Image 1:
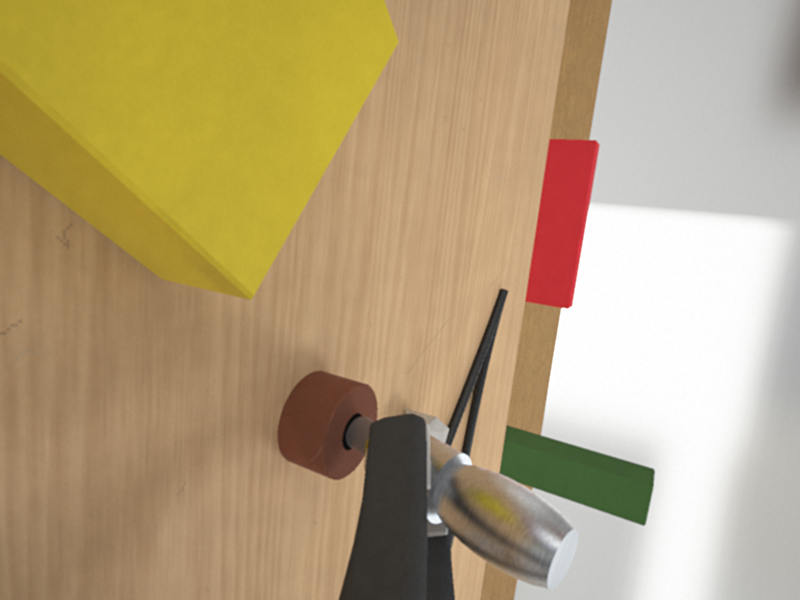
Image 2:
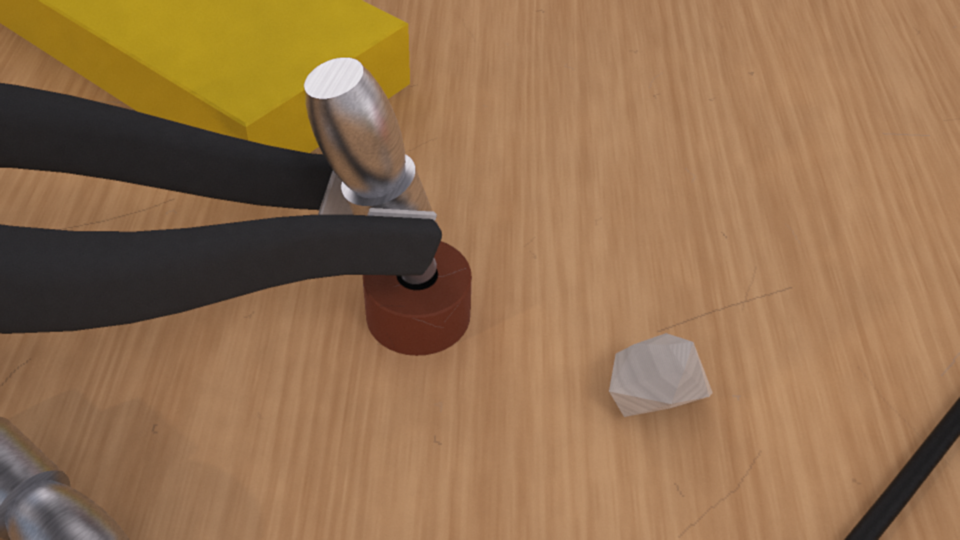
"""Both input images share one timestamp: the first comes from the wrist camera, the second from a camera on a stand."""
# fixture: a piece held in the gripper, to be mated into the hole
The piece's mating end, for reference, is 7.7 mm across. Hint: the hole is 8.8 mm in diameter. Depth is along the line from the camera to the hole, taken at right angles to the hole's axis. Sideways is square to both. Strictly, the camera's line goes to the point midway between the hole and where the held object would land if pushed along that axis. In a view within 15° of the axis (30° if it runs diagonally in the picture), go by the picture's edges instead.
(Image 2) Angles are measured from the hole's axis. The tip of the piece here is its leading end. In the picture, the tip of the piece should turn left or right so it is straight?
left

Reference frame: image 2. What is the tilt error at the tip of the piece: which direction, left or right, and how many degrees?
Right, 15°

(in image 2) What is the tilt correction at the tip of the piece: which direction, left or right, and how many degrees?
Left, 15°
